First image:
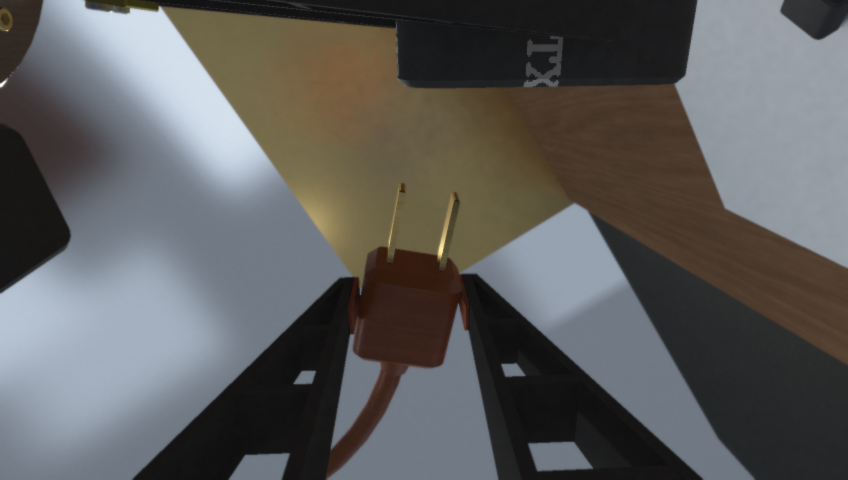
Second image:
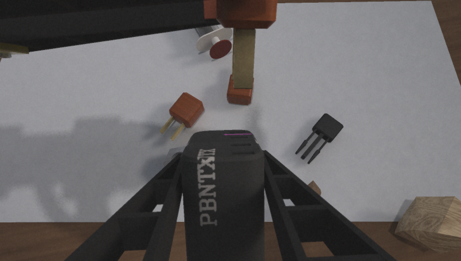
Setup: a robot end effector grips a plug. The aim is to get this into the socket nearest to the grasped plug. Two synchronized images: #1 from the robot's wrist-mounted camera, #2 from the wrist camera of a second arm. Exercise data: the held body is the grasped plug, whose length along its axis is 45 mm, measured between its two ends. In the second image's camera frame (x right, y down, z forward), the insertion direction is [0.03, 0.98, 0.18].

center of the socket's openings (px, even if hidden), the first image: x=454, y=80
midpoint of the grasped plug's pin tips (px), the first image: x=429, y=191
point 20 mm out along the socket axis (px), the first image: x=453, y=171
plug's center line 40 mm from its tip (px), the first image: x=400, y=334
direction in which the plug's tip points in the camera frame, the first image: [0.19, -0.90, -0.38]
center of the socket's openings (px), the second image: x=241, y=148
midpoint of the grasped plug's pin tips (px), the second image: x=241, y=84
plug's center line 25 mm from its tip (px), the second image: x=244, y=6
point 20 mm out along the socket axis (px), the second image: x=240, y=96
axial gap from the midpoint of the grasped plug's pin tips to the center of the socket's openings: 25 mm
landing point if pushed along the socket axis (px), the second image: x=243, y=152
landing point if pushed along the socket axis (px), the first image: x=428, y=80
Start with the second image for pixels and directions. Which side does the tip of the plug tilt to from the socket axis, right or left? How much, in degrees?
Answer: left, 3.4°
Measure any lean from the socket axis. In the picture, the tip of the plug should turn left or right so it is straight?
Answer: right
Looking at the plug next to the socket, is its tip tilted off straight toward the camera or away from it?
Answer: Its tip is tilted off away from the camera.
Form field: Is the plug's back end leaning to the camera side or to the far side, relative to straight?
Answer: The back end leans 11.4° to the camera side.
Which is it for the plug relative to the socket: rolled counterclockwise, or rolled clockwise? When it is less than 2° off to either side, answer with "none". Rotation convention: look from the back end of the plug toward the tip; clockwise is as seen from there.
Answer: none
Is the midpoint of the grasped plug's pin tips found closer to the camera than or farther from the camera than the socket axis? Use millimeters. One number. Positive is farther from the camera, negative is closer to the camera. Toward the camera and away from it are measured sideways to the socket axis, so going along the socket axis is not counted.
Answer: -6
